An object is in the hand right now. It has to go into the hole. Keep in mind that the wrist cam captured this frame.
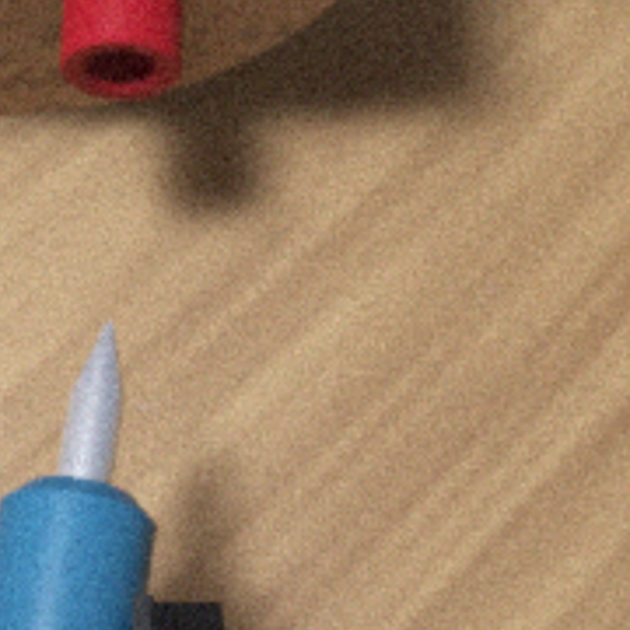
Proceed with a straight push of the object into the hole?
No. Swing the object's rear end 7° to the right and 4° further from the camera, pivoting on its tip. Then slide it straight in.
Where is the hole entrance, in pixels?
(120, 72)
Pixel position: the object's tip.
(110, 324)
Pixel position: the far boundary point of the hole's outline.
(119, 89)
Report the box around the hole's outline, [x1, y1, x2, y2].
[85, 54, 155, 89]
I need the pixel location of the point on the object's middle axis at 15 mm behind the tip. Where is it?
(84, 474)
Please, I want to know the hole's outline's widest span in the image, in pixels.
70 px
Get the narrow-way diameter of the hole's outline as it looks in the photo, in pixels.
35 px
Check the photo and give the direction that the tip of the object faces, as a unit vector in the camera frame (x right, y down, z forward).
[0.13, -0.79, 0.60]
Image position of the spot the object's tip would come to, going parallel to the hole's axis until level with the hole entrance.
(119, 69)
